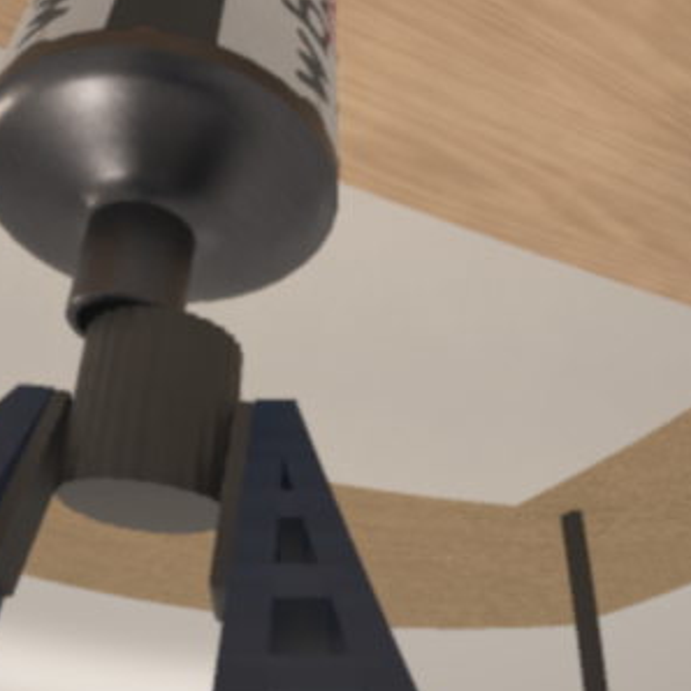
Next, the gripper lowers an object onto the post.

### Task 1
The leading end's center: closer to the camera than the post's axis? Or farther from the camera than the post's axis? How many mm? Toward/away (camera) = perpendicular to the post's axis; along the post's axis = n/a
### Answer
2.7 mm farther
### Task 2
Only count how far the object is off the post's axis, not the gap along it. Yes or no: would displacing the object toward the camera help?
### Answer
Yes
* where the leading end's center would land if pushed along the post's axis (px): (164, 347)
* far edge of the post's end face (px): (120, 355)
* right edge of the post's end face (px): (183, 338)
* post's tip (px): (123, 327)
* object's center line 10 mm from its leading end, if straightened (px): (153, 430)
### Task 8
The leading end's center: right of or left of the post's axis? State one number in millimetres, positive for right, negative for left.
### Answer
4.7
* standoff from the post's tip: 0.1 mm
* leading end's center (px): (164, 348)
